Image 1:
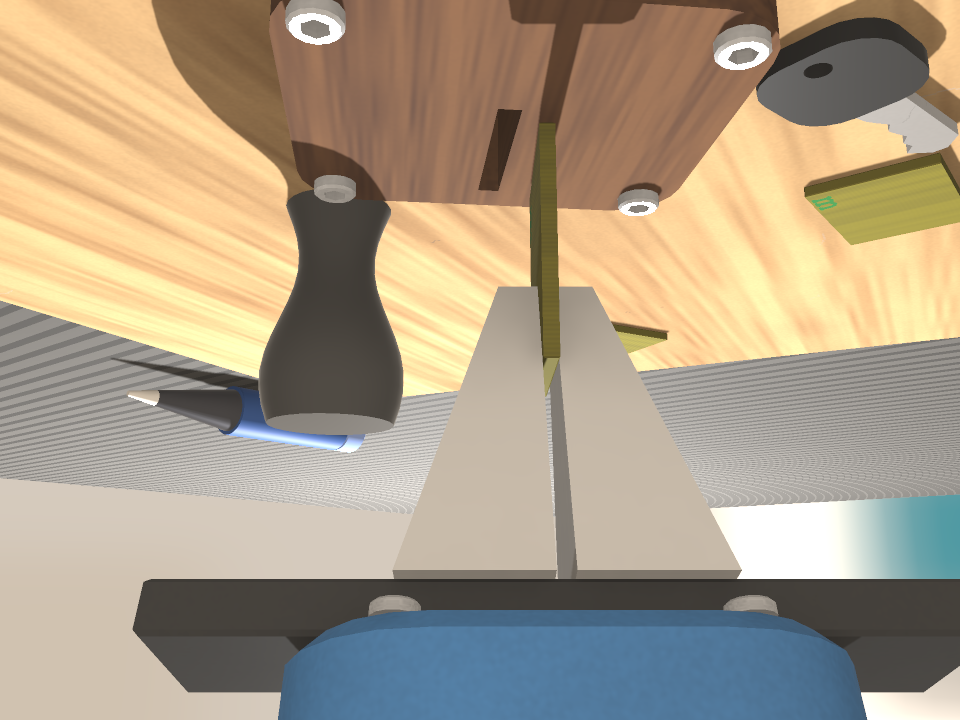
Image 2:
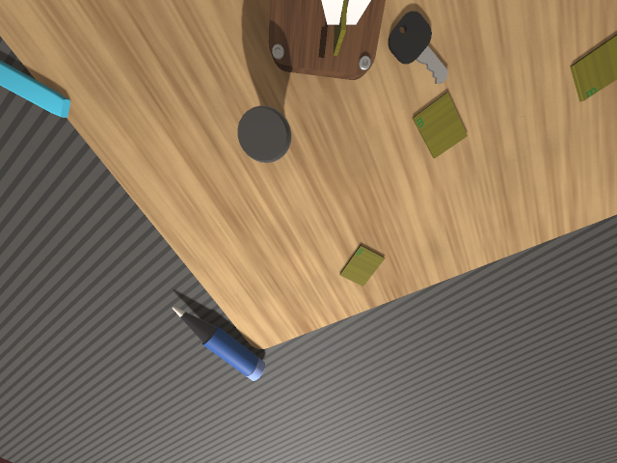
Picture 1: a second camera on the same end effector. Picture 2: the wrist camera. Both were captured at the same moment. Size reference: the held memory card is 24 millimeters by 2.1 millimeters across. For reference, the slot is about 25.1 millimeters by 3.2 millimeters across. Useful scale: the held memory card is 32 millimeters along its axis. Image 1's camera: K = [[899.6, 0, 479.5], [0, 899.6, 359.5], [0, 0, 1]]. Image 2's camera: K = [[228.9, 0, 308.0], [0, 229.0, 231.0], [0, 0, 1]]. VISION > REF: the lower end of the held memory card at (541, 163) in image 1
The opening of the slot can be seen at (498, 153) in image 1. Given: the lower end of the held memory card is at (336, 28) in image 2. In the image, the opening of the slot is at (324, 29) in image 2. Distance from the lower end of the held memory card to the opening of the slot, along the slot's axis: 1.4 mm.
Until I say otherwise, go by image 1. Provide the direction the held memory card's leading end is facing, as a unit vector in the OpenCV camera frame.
[0.00, -0.97, 0.24]
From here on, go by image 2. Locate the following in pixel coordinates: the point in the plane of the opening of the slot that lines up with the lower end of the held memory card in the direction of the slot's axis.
(335, 29)
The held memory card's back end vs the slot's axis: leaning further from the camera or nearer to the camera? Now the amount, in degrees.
0.0°
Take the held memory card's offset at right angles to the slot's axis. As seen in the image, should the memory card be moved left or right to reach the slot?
Left
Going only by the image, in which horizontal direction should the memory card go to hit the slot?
Leftward
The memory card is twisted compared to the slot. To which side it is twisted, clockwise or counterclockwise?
Counterclockwise
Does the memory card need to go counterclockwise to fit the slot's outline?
No
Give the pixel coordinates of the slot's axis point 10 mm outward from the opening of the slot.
(325, 20)
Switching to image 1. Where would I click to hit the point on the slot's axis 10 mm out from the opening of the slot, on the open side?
(498, 218)
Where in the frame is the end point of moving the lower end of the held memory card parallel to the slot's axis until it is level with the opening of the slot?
(541, 154)
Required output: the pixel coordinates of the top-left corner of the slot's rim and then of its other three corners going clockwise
(498, 108), (522, 110), (498, 191), (478, 190)
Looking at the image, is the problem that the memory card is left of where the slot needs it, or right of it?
It's right of it.
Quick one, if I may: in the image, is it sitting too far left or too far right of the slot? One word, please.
right
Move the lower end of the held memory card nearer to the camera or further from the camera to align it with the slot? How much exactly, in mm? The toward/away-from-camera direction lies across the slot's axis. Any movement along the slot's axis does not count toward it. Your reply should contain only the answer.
0.5 mm nearer
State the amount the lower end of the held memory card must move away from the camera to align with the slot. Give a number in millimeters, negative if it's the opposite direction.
-0.5
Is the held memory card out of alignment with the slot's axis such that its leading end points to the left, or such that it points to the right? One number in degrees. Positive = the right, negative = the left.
0.0
